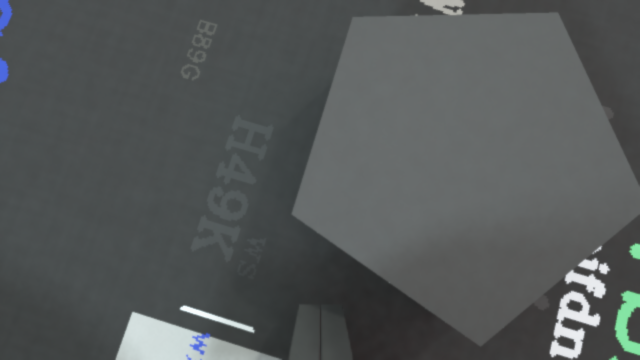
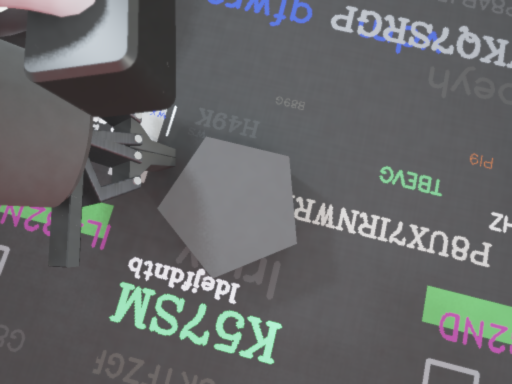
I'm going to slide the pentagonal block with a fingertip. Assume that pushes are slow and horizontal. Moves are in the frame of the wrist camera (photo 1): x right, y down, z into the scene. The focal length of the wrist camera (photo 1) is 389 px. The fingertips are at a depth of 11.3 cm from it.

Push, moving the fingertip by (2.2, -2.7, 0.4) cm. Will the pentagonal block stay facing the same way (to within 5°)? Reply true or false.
true
